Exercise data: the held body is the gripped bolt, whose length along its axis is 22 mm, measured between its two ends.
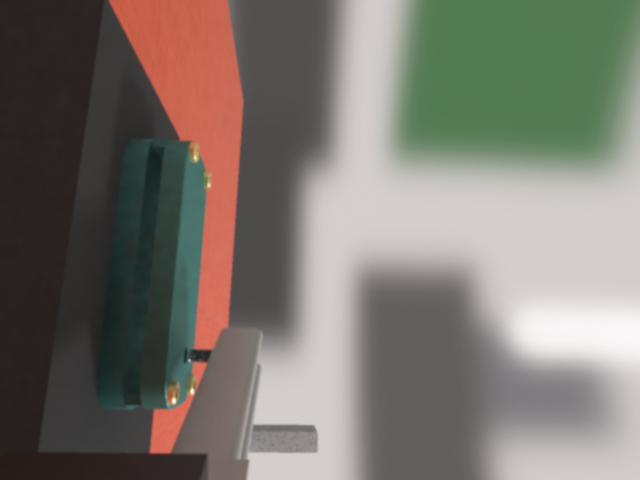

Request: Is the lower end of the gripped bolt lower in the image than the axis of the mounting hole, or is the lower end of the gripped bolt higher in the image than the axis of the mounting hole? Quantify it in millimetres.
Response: 0.0 mm
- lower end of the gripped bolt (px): (190, 355)
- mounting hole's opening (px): (185, 355)
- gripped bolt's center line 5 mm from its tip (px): (204, 355)
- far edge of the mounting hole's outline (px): (187, 355)
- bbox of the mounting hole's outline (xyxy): [183, 347, 187, 364]
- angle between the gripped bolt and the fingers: 90°
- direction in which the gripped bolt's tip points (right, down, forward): [-1.00, -0.04, -0.06]
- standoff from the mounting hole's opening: 1.4 mm
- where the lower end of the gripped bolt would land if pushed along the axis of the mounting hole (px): (185, 355)
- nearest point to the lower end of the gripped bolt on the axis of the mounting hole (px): (190, 355)
